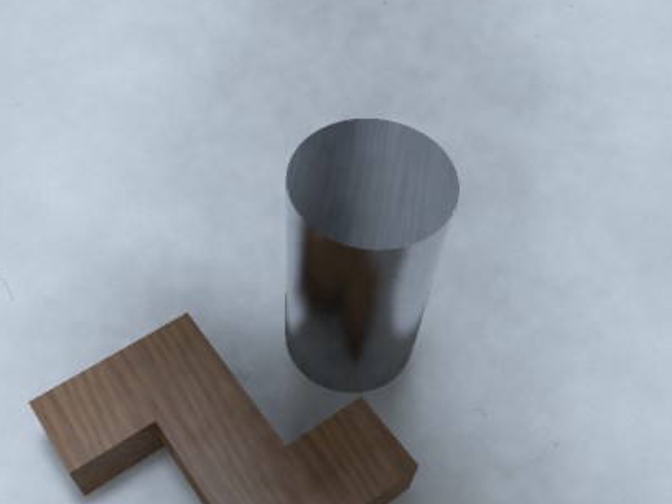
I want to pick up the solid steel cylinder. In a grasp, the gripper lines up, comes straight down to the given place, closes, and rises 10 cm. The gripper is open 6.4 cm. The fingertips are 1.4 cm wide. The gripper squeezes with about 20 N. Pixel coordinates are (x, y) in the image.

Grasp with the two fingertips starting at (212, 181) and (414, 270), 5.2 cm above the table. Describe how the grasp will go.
A finger hits the solid steel cylinder on the way in.
